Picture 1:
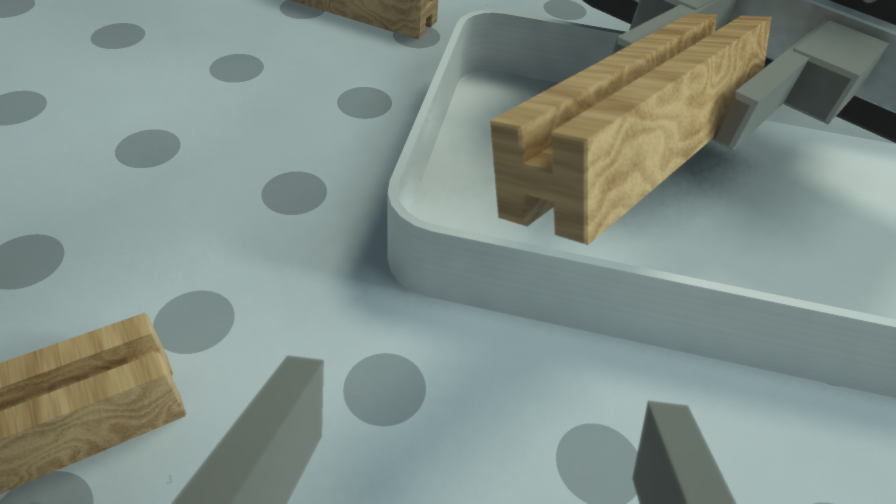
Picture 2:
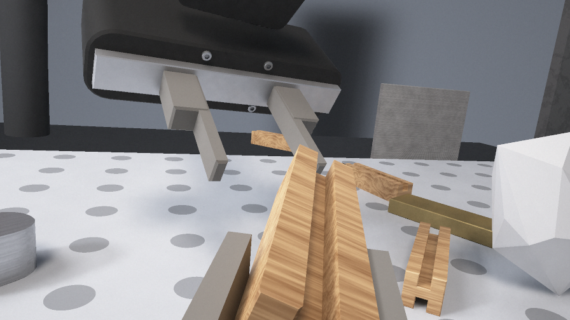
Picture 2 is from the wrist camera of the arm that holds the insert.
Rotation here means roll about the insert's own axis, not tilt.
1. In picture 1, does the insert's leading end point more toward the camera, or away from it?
Toward
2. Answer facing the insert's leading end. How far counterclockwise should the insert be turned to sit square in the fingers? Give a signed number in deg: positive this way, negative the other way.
-19
